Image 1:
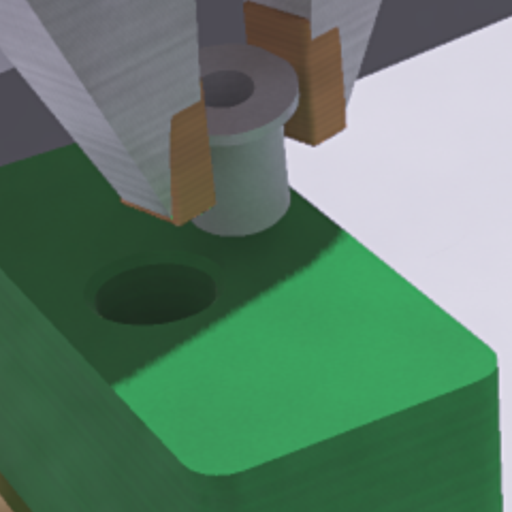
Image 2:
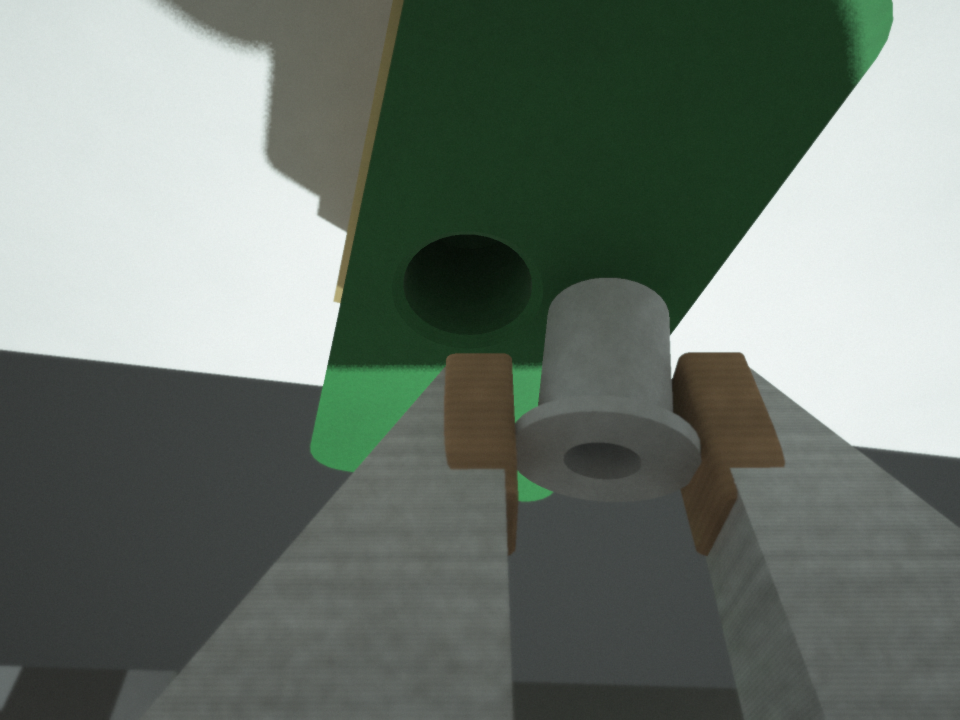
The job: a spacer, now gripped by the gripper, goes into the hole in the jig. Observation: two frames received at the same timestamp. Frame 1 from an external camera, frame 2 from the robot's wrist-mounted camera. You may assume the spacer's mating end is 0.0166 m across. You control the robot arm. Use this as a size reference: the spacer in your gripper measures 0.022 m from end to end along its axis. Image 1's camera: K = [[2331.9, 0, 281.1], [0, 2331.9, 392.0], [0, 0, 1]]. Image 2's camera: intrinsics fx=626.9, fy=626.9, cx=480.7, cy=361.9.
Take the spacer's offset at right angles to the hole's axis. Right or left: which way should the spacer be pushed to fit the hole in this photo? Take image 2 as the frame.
It should be pushed to the left.

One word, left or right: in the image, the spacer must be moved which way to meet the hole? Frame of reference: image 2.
left

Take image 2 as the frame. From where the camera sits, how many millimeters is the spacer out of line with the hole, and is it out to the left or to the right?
19.6 mm, to the right

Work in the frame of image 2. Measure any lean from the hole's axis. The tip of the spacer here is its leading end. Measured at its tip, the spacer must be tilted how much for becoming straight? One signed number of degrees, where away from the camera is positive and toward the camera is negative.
+7°

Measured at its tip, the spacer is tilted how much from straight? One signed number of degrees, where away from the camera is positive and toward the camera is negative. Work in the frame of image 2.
-7°

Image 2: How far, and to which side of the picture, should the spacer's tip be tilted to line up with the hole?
9° to the left

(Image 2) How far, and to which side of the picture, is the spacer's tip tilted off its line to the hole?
9° to the right

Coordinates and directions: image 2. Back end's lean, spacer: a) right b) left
b
